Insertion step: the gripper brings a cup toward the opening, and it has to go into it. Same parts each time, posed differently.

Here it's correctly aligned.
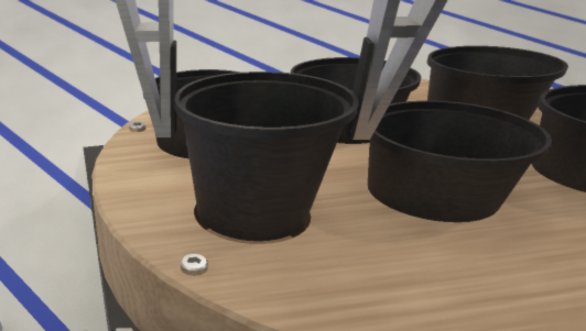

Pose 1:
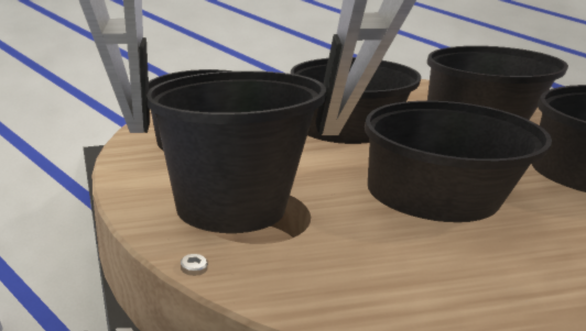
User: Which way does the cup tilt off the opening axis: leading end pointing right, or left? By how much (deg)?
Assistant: 2.2° right

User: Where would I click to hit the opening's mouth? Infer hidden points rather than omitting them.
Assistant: [251, 212]

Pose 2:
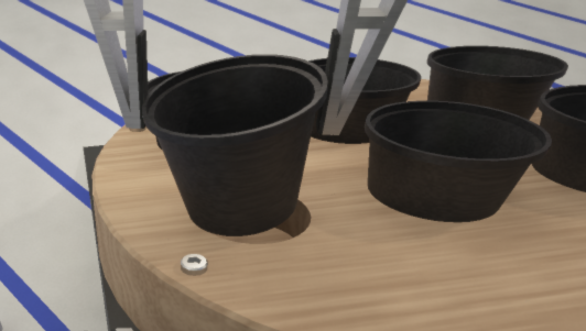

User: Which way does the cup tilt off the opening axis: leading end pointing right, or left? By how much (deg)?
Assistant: 8.4° right

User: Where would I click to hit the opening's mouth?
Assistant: [251, 212]

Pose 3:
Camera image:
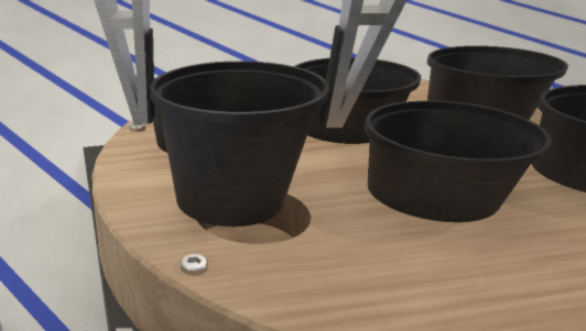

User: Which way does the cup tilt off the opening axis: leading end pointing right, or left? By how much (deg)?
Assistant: 0.0°

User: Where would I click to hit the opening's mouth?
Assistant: [251, 212]

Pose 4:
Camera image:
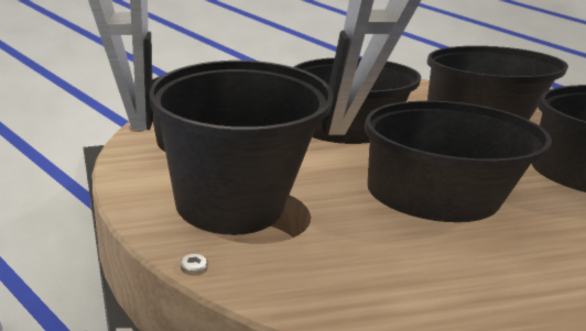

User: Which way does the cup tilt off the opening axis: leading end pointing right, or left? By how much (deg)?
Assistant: 1.0° left

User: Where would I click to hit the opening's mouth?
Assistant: [251, 212]

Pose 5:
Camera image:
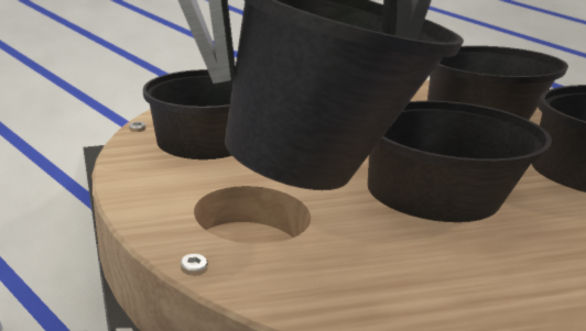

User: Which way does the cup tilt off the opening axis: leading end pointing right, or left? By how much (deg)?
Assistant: 13.5° left

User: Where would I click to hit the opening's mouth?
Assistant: [251, 212]

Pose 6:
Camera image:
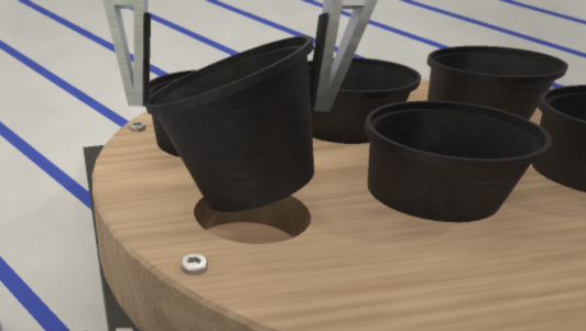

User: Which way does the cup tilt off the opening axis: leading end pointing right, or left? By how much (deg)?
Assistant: 21.2° right

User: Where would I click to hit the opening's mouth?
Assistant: [251, 212]

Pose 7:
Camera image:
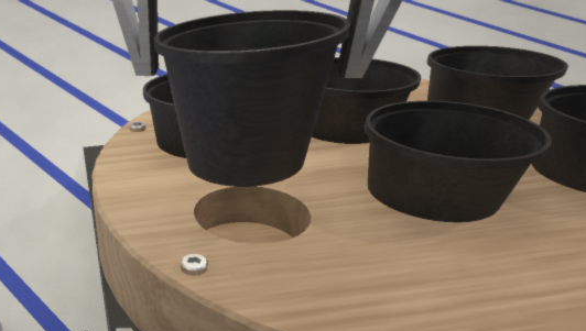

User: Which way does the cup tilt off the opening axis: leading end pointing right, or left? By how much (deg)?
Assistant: 3.3° right

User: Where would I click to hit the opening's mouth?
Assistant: [251, 212]
